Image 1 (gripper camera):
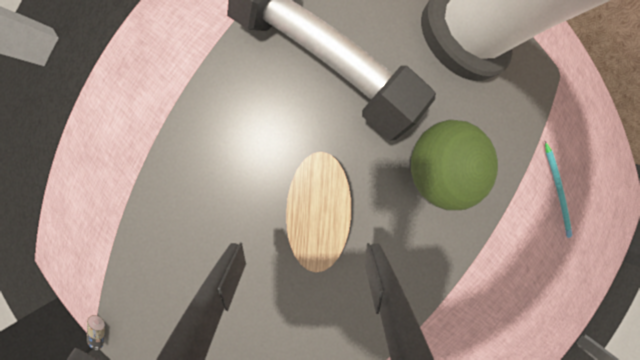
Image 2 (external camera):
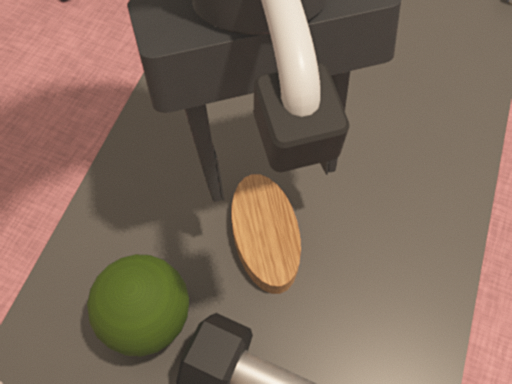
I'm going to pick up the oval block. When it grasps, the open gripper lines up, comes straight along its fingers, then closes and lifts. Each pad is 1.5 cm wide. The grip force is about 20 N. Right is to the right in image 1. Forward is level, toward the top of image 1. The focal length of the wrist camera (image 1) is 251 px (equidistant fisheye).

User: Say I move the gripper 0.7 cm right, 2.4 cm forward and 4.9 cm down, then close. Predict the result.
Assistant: It's held firmly, and lifts cleanly.

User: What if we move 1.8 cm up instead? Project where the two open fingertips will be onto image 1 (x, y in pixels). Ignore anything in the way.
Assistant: (233, 266) and (371, 267)

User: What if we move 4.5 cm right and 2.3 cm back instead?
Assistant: (324, 291) and (434, 283)
